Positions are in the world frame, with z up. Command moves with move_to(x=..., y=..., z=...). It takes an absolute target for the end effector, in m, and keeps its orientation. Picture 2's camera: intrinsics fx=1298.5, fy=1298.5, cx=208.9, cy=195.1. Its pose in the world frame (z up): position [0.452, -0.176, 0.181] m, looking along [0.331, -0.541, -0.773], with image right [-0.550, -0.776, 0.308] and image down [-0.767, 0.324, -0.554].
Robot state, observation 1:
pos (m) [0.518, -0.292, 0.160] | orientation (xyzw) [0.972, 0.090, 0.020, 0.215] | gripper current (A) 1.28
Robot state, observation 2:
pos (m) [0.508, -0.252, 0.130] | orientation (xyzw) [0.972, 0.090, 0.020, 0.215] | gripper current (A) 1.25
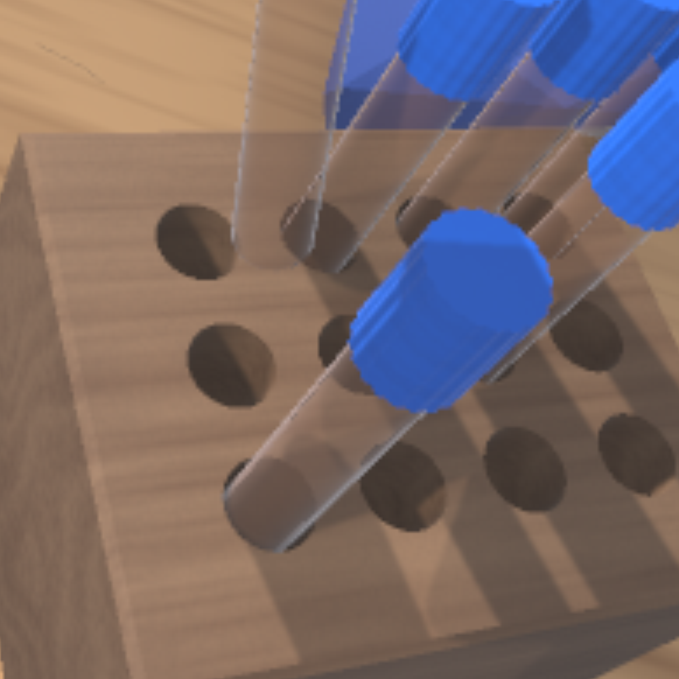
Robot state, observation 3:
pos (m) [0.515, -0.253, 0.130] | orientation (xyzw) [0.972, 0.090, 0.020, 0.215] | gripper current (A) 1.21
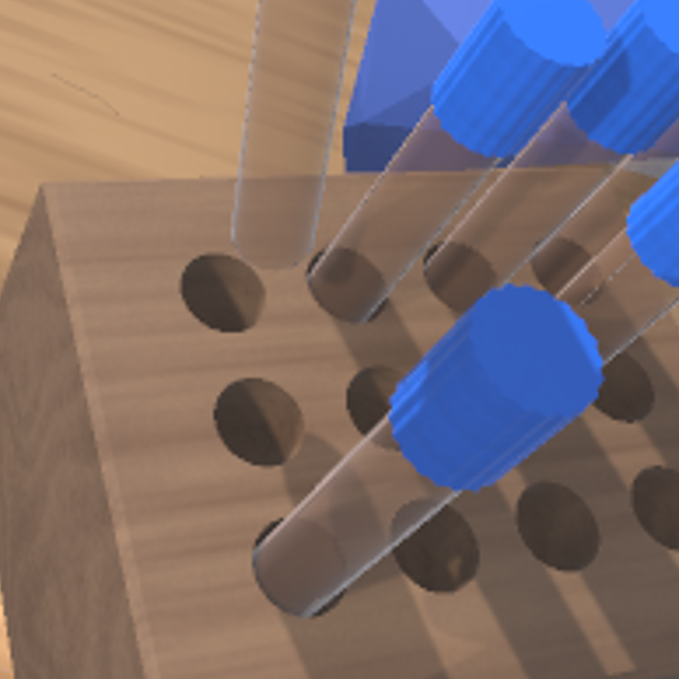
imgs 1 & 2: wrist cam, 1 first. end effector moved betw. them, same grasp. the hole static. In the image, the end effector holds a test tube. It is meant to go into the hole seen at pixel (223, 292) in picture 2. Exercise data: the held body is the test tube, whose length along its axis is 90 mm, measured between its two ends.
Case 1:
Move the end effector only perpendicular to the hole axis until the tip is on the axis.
move_to(x=0.517, y=-0.253, z=0.130)

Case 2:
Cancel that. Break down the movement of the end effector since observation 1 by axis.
[-0.003, 0.039, -0.030]

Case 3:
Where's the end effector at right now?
[0.515, -0.253, 0.130]
